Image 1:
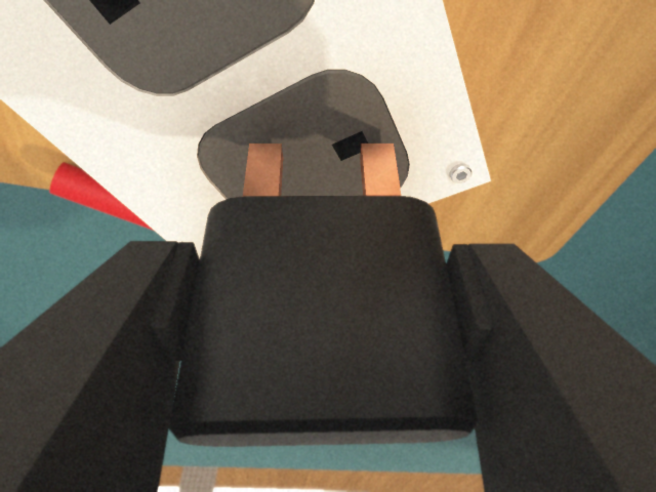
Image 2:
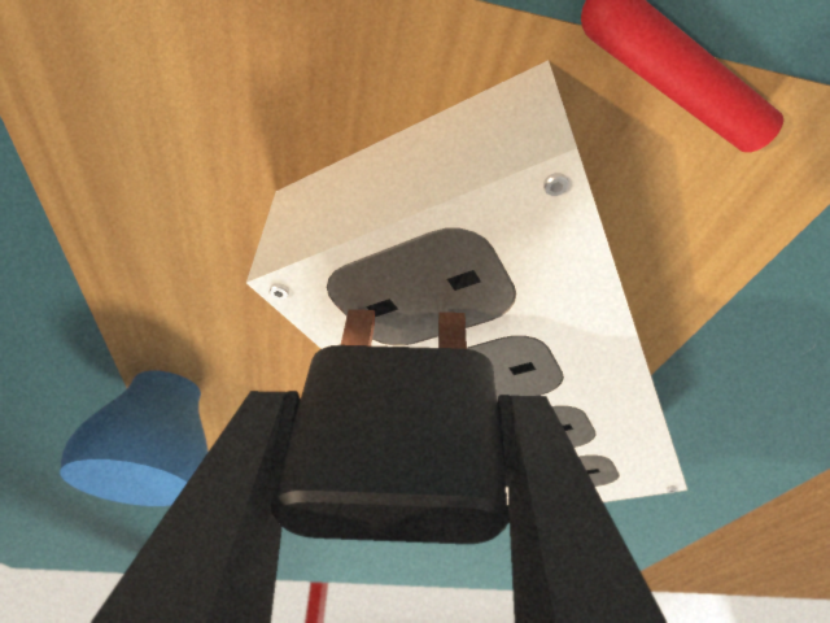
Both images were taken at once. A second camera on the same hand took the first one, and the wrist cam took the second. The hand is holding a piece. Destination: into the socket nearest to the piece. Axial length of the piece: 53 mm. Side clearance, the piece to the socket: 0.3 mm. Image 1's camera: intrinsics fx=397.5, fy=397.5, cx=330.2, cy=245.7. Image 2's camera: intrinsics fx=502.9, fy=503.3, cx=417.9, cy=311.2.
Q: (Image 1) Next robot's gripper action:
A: Tilt the piece's rear end 10° to the near side, pivoting on its tip. Twist it 28° counterclockwise, as seen from its rear end. Move the piece 3.4 mm left and 5.9 mm to the far side. Then guide it straight in.
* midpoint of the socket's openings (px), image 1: (304, 166)
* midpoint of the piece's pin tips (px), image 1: (321, 149)
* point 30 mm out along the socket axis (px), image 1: (297, 275)
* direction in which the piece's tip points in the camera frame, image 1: [-0.02, -0.84, 0.54]
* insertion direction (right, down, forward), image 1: [-0.01, -0.73, 0.68]
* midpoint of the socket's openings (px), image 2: (421, 294)
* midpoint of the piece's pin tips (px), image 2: (406, 316)
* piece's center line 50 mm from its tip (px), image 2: (390, 507)
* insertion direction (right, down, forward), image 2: [0.02, -0.77, 0.64]
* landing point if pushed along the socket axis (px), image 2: (406, 309)
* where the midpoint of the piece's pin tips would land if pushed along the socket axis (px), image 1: (321, 143)

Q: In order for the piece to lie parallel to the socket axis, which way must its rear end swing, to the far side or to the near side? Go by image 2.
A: far side

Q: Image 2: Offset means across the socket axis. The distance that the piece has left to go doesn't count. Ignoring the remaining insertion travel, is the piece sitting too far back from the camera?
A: Yes.

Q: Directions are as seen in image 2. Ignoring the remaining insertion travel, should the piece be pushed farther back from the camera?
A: No.
